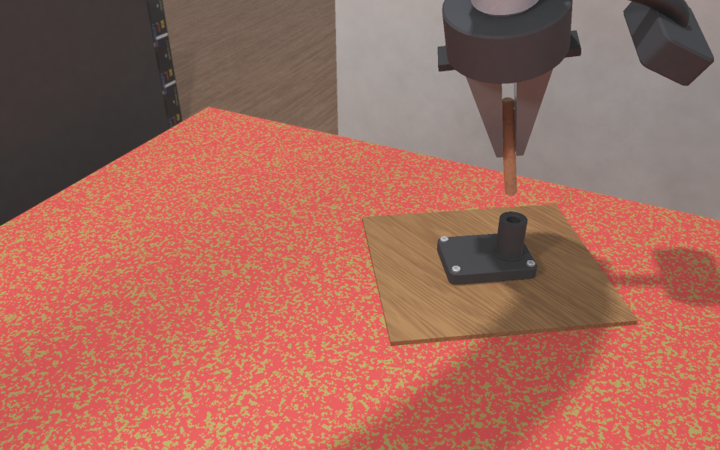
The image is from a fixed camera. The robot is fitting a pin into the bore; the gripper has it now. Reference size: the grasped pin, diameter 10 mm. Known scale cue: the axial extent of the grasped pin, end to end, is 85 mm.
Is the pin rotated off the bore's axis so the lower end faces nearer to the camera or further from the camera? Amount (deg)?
further, 4 degrees
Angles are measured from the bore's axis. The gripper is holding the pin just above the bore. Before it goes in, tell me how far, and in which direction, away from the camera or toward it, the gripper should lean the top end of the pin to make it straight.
4 degrees, away from the camera
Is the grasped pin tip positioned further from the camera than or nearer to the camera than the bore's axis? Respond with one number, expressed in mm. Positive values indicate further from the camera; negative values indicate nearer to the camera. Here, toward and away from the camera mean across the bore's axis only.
35
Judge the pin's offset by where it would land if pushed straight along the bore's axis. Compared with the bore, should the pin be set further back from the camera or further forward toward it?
Further forward
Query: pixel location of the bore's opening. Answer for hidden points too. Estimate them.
(513, 218)
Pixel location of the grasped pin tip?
(510, 192)
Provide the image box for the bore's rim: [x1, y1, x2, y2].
[506, 215, 520, 222]
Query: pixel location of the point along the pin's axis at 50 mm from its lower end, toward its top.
(508, 139)
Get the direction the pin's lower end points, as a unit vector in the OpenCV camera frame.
[0.17, 0.80, 0.57]
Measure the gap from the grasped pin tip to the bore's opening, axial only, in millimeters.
3 mm
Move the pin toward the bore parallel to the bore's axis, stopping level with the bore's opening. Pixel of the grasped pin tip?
(510, 195)
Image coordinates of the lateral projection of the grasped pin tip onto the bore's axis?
(514, 216)
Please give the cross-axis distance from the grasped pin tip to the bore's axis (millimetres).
36 mm
